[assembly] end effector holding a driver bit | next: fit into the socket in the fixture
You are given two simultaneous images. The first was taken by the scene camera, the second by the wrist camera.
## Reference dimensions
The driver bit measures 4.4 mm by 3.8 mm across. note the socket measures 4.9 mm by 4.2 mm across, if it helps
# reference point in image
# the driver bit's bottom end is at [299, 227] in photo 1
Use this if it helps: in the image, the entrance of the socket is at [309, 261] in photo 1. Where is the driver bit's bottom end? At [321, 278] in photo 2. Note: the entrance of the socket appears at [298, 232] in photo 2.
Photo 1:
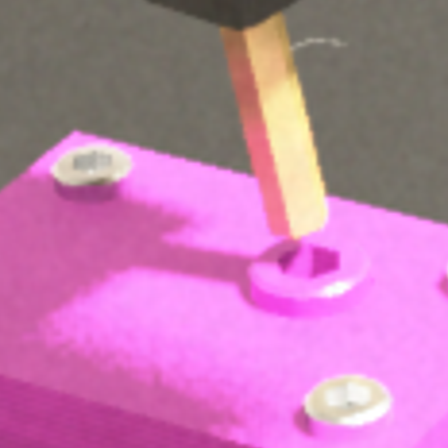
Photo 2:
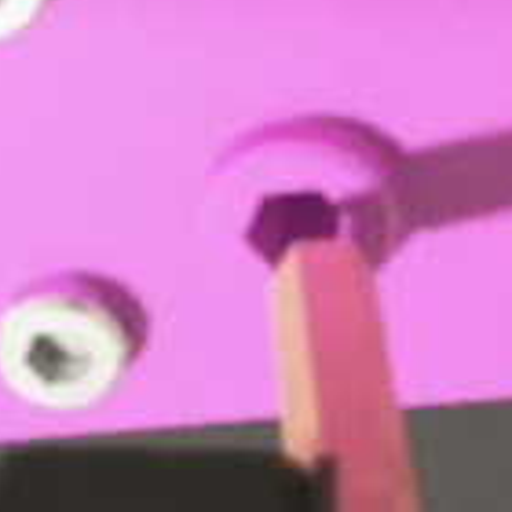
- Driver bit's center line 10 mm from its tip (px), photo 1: [269, 97]
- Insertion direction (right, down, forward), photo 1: [0.03, 0.87, 0.49]
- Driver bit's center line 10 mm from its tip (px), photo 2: [346, 452]
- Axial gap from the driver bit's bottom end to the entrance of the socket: 2 mm
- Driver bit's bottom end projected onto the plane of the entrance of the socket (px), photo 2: [325, 243]
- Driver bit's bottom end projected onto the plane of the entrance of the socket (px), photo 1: [302, 254]

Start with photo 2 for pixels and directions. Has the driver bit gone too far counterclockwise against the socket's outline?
No

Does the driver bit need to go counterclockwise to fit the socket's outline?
Yes

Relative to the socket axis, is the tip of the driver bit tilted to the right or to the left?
Left

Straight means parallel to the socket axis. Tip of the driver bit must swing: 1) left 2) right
2

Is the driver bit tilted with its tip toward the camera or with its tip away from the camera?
It's tilted 2.7° with its tip away from the camera.

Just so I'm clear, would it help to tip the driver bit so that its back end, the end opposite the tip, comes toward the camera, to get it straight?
No

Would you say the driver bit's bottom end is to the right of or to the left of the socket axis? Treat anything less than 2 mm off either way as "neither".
neither

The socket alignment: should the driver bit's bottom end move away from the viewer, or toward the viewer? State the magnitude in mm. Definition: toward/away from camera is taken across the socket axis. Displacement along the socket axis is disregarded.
0 mm

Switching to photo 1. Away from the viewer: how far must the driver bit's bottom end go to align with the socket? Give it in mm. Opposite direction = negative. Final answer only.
-1

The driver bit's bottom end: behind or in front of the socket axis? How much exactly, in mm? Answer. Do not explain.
1 mm behind
